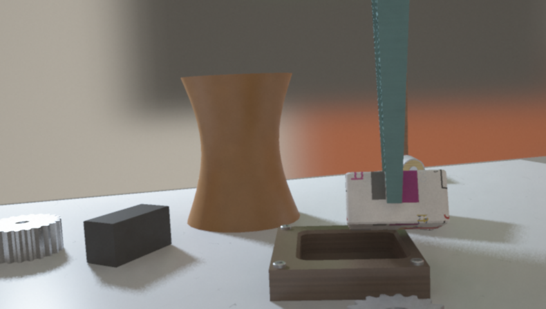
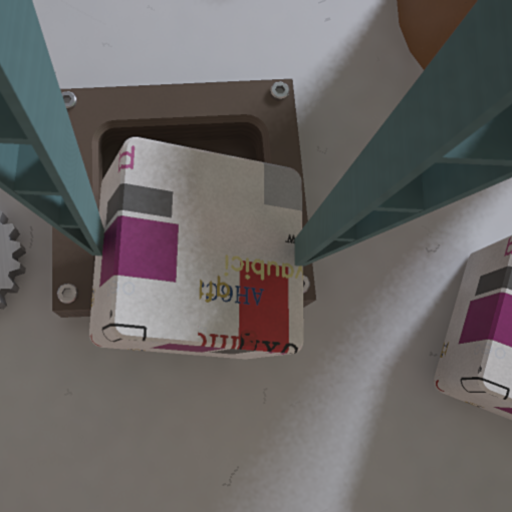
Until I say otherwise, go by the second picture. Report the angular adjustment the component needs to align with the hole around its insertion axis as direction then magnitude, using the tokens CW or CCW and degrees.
CCW 5

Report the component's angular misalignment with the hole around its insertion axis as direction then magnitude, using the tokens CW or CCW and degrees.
CW 5

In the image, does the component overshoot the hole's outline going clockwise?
Yes.

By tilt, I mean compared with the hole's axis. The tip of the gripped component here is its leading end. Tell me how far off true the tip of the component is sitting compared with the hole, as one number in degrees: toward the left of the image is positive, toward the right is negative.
18°

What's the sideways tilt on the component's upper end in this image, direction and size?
Right, 18°

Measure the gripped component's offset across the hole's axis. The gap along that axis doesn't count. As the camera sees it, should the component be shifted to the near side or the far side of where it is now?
the far side
